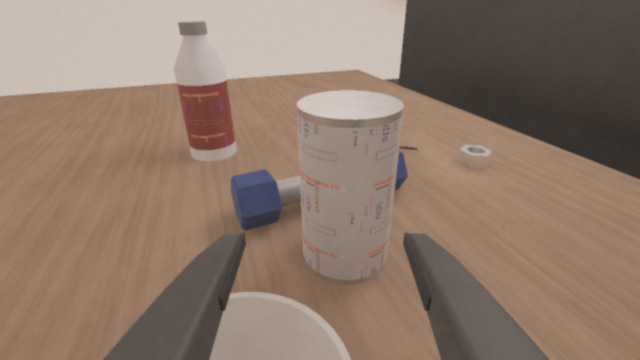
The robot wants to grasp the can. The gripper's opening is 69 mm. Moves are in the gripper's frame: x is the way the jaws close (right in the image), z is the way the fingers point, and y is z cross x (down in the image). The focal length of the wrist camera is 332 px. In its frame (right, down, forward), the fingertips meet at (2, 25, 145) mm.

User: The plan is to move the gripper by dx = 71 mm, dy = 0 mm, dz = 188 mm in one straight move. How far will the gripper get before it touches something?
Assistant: About 75 mm

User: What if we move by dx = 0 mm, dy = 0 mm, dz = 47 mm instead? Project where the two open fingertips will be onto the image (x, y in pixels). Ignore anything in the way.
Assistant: (262, 186) and (385, 185)

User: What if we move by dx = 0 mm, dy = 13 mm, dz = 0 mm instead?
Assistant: (248, 261) and (400, 260)

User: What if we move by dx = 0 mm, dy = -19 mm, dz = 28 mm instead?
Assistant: (252, 170) and (395, 170)

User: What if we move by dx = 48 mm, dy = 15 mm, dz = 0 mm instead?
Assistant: (354, 264) and (505, 264)

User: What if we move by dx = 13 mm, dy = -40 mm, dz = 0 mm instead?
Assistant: (267, 153) and (449, 152)

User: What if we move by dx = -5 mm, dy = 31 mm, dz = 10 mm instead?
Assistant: (246, 275) and (382, 275)

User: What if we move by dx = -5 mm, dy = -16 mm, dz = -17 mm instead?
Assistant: (217, 232) and (403, 231)

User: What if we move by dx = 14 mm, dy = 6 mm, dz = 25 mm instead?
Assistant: (283, 217) and (418, 217)
